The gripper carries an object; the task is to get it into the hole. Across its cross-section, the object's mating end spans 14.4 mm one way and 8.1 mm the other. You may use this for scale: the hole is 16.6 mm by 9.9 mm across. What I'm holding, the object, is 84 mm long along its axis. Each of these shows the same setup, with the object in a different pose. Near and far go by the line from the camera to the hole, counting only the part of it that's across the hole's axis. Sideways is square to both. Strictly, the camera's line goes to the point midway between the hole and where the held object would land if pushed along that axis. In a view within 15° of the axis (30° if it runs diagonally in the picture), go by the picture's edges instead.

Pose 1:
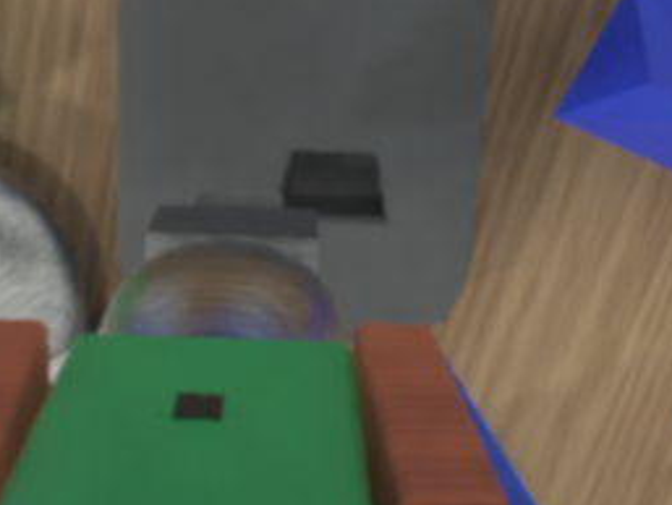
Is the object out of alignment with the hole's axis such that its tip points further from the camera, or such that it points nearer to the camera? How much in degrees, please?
Further, 1°
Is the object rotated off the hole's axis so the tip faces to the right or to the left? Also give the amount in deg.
Right, 3°
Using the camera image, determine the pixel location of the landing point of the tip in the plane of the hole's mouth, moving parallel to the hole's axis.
(238, 183)

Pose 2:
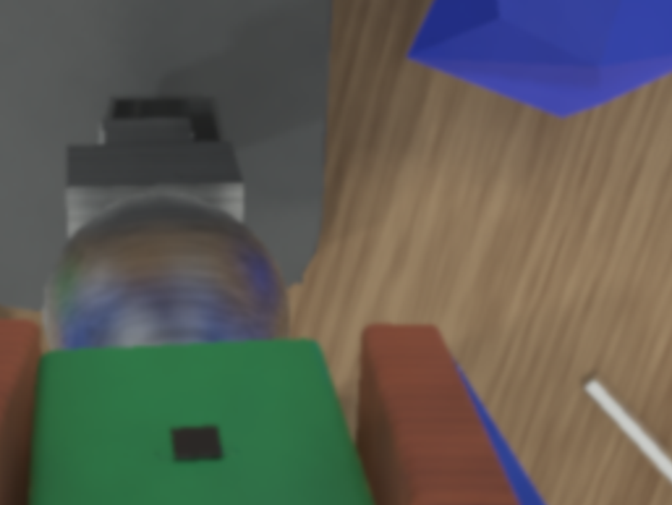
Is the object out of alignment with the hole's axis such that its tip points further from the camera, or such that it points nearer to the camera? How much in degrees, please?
Nearer, 5°
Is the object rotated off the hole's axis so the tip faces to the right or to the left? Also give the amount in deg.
Left, 8°
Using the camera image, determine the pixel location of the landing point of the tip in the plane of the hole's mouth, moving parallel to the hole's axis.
(148, 136)

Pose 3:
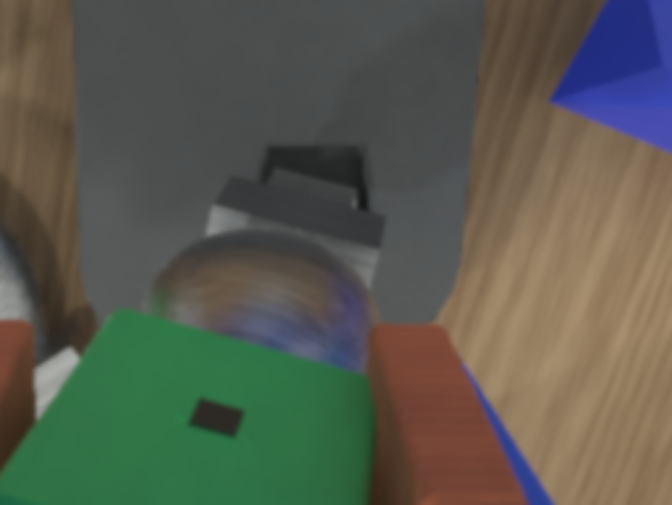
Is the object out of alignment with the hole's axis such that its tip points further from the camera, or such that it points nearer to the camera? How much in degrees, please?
Further, 7°
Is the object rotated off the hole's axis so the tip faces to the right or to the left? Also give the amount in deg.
Right, 14°
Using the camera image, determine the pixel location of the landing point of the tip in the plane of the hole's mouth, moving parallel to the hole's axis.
(302, 192)

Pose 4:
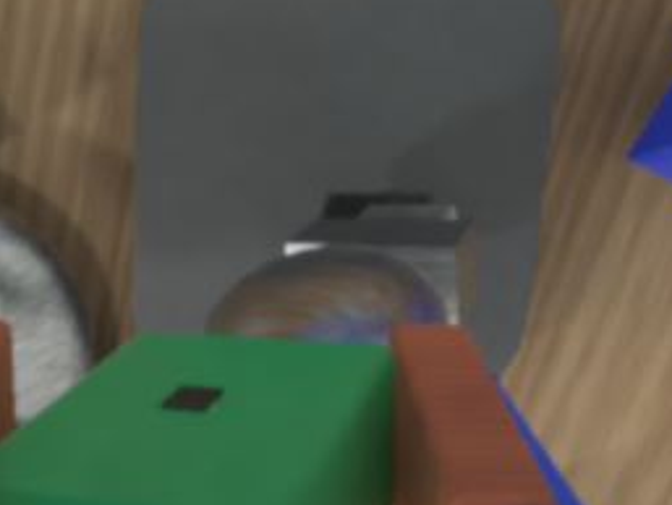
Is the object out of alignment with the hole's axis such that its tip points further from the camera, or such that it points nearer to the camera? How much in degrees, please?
Further, 10°
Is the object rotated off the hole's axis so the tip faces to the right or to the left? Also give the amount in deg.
Right, 19°
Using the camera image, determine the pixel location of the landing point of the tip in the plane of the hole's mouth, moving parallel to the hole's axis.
(411, 228)
